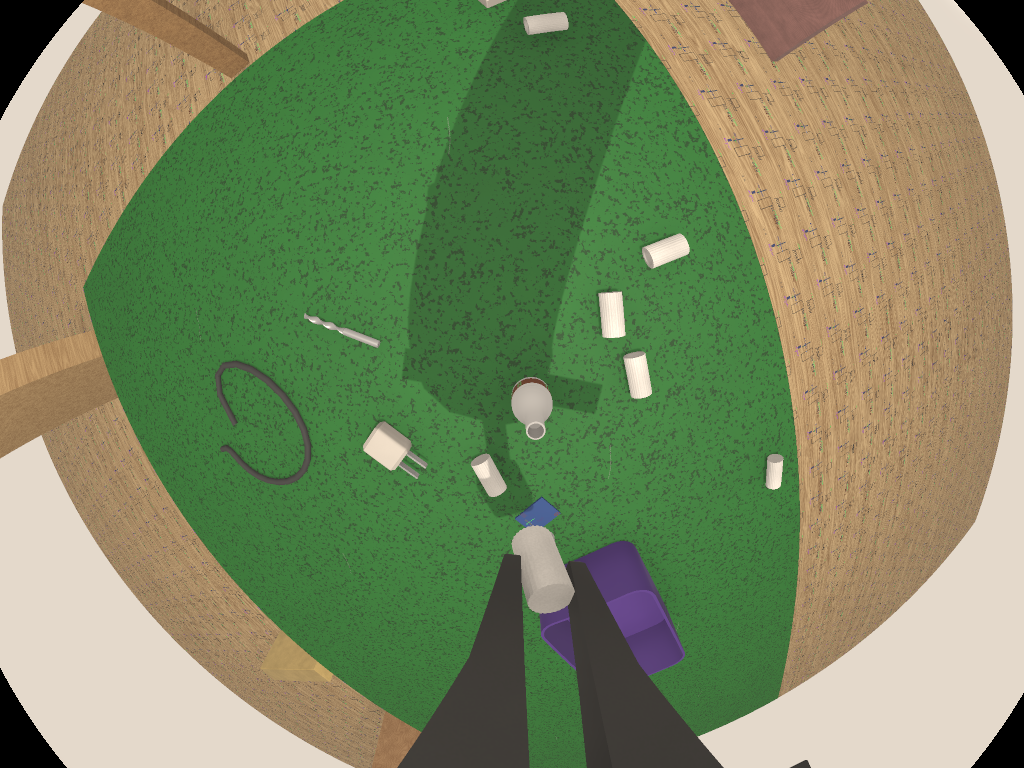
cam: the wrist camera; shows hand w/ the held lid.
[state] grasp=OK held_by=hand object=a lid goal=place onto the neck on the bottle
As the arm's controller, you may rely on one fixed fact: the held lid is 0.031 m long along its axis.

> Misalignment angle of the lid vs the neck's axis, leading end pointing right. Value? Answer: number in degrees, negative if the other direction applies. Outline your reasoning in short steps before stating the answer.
Leading end at (532, 541)
30 mm back along its center line: (550, 597)
If it were straight, that would be at (535, 596)
The difference has a component of 15.3 px right
At about 2.97 px/mm, that's 15.3 / 2.97 = 5.2 mm
Its tail end leans asin(5.2 / 30) = 10° that way, so its leading end points left
=> -10
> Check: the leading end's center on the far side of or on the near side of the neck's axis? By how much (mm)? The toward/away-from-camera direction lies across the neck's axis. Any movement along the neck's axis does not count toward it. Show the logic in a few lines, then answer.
Leading end at (532, 541), neck at (535, 430)
Gap along the axis ≈ 78.0 mm
Pushed straight on, it lands at (526, 455)
Its miss has a component of 23.0 px to the far side
Scale that way ≈ 1.56 px/mm
Offset = 23.0 / 1.56 = 14.7 mm
=> far side, 14.7 mm
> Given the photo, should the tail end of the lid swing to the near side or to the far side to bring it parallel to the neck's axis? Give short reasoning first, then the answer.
Leading end at (532, 541)
30 mm back along its center line: (550, 597)
If it were straight, that would be at (535, 596)
The difference has a component of 3.1 px to the far side
At about 1.85 px/mm, that's 3.1 / 1.85 = 1.7 mm
Its tail end leans asin(1.7 / 30) = 3° that way, so its leading end points to the near side
=> near side
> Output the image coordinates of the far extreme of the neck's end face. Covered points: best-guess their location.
(536, 439)
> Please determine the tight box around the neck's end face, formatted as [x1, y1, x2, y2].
[525, 421, 545, 439]
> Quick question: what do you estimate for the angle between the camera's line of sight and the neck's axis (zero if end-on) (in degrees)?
23°
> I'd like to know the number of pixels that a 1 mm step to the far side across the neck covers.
1.6
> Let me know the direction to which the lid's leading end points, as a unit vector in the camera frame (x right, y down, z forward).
[-0.19, -0.33, 0.93]
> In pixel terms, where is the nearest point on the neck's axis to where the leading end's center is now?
(546, 510)
